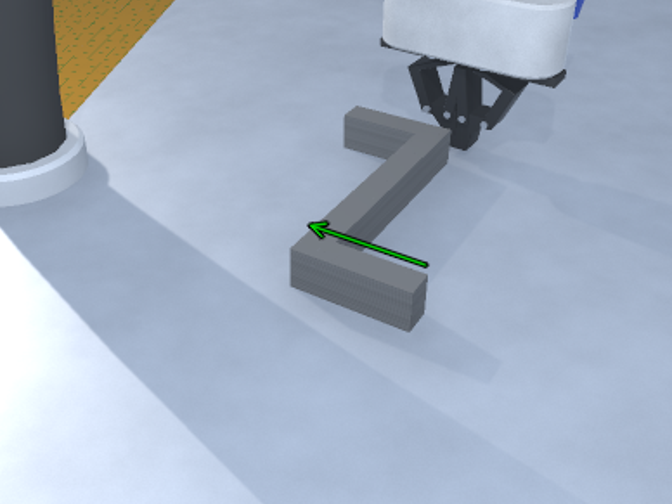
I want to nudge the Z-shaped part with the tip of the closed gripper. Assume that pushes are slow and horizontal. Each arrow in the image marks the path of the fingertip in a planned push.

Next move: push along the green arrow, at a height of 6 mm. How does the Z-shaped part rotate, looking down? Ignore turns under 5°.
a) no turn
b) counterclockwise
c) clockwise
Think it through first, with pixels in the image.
The push goes from [425, 265] to [311, 225].
In the image, it goes mostly left.
The center of mass is at [378, 200]. Projected to the push's height, it's at [378, 209].
The push's line passes below the center of mass.
Pushing left, below the center of mass, turns it clockwise.
Answer: c
